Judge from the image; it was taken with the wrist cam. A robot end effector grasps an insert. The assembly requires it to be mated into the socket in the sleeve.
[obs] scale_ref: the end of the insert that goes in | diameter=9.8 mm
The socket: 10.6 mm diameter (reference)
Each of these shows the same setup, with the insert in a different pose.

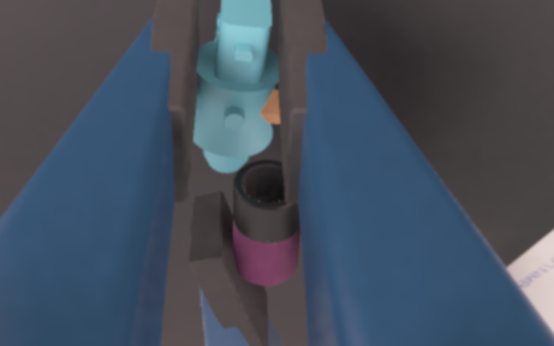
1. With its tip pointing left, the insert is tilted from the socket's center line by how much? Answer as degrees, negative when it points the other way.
6
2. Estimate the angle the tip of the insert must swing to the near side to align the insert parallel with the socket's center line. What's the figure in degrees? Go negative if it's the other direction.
-1
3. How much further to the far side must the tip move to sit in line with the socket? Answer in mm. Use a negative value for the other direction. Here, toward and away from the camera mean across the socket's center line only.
-3.2
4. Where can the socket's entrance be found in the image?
[268, 182]
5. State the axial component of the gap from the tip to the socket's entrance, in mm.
2.9 mm

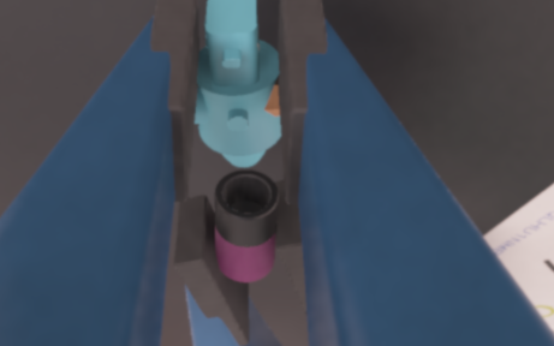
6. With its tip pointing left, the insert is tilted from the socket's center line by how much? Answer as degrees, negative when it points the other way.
-4
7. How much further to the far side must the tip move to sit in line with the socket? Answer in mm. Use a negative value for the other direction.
1.8
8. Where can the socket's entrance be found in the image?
[246, 193]
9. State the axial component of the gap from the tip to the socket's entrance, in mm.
14.7 mm

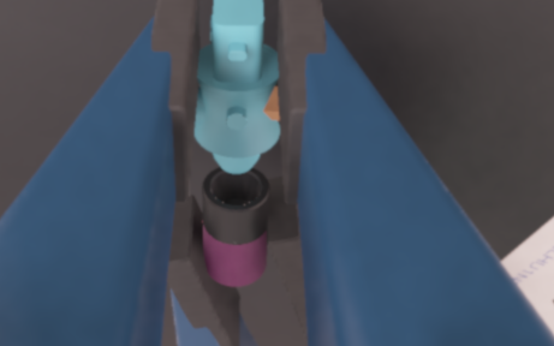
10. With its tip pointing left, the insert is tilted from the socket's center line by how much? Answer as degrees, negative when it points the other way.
0
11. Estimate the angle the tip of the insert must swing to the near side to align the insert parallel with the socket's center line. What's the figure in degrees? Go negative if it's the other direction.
0
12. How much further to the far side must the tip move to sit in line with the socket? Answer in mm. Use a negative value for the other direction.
0.0
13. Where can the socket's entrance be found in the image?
[236, 186]
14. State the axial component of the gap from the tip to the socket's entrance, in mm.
7.0 mm

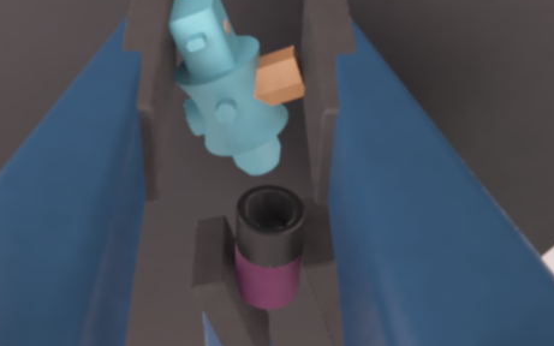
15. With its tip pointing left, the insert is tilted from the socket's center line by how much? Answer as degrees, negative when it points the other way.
-23
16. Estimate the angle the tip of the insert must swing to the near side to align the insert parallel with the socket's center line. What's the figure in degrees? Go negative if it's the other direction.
-7
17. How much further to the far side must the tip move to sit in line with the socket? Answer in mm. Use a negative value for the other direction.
0.2
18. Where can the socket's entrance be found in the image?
[270, 208]
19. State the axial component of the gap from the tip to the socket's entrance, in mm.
12.9 mm

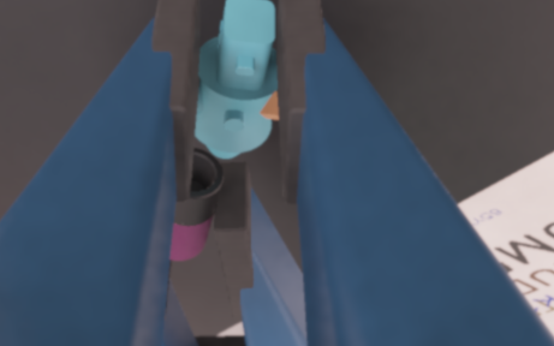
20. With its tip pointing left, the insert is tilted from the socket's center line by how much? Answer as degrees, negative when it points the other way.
-3
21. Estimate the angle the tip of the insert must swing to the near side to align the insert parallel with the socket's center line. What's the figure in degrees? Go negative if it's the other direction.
5
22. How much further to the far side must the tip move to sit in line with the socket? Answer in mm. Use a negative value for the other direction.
-2.7
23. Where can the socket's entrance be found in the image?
[191, 171]
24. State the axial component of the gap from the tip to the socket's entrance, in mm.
8.0 mm

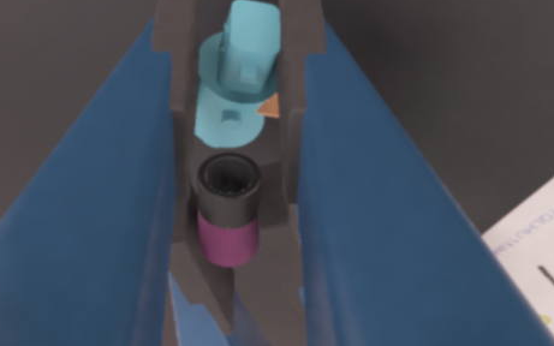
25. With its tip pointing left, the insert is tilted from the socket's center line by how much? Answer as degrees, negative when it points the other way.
12
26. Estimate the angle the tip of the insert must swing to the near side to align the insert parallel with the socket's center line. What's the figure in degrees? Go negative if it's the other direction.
15
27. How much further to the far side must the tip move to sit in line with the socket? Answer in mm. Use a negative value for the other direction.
-2.1
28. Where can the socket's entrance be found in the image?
[229, 174]
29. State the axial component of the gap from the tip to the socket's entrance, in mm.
11.0 mm

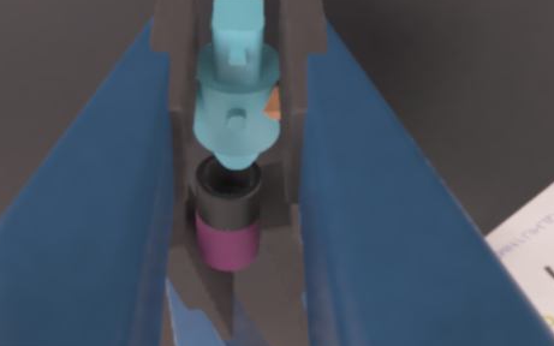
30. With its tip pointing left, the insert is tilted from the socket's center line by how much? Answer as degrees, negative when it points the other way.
0
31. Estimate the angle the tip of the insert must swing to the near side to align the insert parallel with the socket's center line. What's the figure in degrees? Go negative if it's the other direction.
0
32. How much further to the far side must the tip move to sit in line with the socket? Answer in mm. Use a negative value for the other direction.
0.1
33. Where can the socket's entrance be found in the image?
[228, 174]
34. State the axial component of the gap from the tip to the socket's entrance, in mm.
5.5 mm

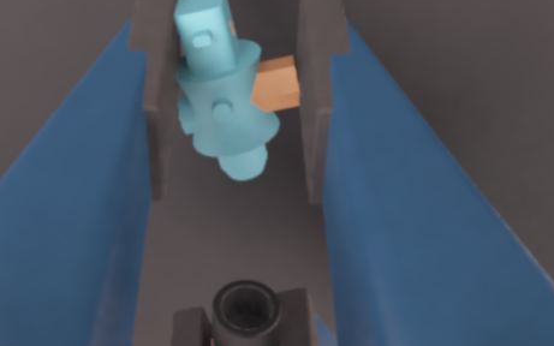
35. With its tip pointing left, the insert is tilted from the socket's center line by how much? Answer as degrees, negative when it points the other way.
-15
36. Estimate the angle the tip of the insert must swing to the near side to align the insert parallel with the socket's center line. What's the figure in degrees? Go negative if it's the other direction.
-9
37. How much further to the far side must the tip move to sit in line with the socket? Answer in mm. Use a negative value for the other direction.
-10.8
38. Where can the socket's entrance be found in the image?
[246, 306]
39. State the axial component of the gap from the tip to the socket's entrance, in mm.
28.9 mm
